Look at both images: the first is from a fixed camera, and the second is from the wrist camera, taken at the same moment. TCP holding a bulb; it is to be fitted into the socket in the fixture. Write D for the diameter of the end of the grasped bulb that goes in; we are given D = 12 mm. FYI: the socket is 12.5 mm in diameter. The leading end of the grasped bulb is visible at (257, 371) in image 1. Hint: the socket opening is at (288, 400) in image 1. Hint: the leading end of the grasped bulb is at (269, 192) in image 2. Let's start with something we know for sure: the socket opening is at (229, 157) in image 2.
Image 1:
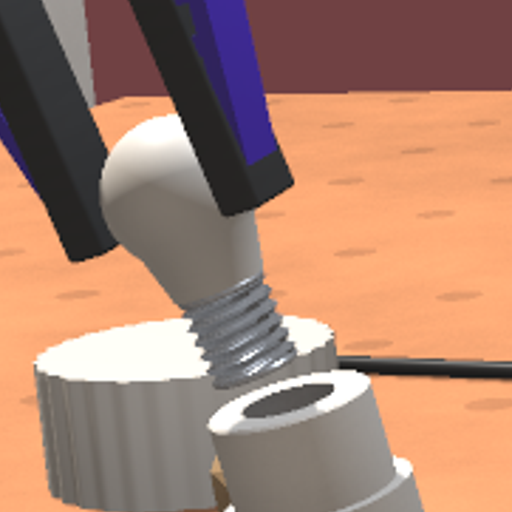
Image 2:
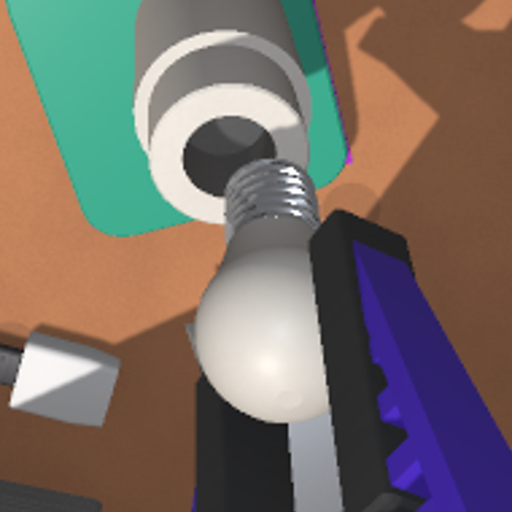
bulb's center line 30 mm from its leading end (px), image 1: (161, 152)
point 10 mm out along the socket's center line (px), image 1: (266, 327)
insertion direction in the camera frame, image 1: [0.23, 0.93, 0.29]
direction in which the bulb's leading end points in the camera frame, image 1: [0.35, 0.90, 0.24]
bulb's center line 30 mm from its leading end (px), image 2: (286, 369)
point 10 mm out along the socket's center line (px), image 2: (235, 197)
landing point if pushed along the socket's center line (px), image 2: (265, 170)
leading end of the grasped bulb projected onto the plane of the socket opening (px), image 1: (269, 414)
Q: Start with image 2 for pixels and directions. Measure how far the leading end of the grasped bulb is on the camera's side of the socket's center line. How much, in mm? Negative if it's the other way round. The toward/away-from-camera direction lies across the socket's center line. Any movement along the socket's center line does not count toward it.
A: -2.8
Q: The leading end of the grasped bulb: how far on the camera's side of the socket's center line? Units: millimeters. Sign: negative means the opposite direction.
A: -2.8
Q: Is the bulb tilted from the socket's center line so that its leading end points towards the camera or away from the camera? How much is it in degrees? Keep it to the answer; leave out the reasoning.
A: towards, 7°
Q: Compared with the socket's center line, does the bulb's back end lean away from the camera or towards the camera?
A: away
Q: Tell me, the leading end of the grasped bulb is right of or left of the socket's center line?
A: right
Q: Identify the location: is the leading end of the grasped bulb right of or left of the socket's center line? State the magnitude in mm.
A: right, 4.3 mm
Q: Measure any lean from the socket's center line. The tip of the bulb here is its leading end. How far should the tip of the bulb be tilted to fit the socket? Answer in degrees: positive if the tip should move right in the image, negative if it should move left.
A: -4°
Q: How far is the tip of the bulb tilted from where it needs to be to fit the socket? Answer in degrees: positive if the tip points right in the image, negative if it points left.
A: +4°
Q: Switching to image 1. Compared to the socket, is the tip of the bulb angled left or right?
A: Right.
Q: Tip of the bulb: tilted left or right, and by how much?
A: Right by 7°
